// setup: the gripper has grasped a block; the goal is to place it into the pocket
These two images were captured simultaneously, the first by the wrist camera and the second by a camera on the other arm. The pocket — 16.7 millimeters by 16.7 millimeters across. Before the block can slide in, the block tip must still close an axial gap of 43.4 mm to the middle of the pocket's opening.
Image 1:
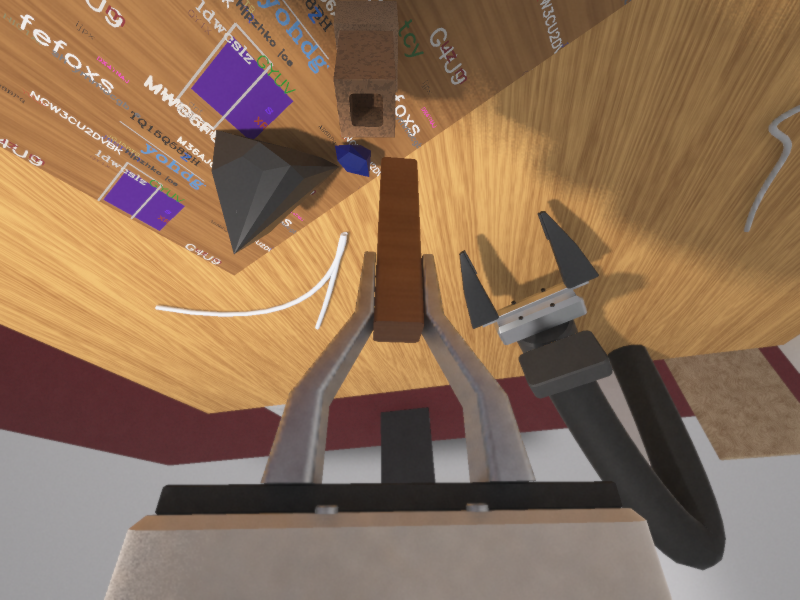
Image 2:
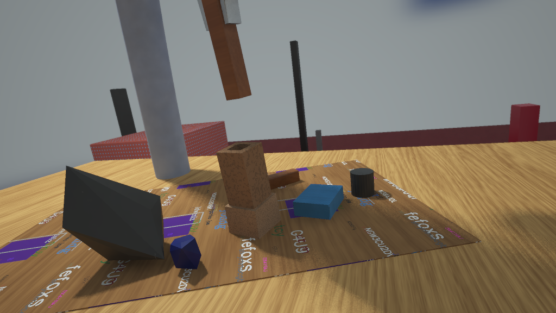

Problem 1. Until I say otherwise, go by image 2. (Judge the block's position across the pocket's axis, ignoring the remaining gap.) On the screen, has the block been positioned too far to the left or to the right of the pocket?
It has been positioned too far to the right.
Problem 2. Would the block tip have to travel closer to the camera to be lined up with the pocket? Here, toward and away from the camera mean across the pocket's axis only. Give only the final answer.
no
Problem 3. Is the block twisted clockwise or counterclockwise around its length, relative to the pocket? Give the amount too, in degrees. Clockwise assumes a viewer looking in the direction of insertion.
clockwise, 3.4 degrees
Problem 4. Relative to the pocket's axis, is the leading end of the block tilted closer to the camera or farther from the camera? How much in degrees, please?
closer, 1.4 degrees
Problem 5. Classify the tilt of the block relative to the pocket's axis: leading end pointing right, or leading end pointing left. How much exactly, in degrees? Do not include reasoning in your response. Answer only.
right, 1.6 degrees
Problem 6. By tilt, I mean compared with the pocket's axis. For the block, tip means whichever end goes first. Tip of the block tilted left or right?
Right
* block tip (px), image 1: (398, 173)
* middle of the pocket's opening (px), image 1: (366, 110)
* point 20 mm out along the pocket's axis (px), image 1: (366, 134)
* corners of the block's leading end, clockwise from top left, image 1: (381, 156), (418, 159), (413, 188), (380, 186)
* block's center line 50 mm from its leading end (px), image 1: (397, 261)
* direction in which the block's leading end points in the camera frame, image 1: [0.00, -0.86, 0.51]
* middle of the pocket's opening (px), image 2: (239, 147)
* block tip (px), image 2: (239, 97)
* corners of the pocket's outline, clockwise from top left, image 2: (226, 150), (237, 144), (251, 144), (240, 150)
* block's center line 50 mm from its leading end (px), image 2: (223, 31)
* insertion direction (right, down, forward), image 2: [0.16, 0.94, 0.31]
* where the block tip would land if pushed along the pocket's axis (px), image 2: (249, 148)
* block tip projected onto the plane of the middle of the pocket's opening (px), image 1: (395, 118)
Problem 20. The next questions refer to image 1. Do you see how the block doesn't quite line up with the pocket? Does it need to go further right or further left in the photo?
It needs to go further left.
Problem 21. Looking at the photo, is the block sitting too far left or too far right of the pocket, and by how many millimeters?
Too far right, 14.8 mm
